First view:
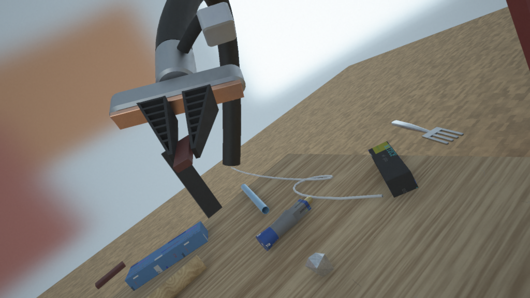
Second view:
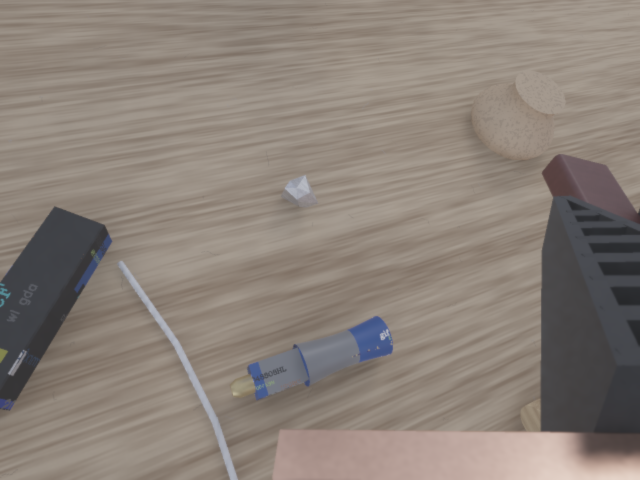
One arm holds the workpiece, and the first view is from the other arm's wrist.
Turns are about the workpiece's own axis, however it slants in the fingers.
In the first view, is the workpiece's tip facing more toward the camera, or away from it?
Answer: toward
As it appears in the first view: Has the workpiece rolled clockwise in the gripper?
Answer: no
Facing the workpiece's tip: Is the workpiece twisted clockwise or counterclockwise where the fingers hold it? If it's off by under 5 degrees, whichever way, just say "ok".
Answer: counterclockwise
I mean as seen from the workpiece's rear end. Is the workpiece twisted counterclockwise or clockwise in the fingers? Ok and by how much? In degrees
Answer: clockwise, 17.8 degrees
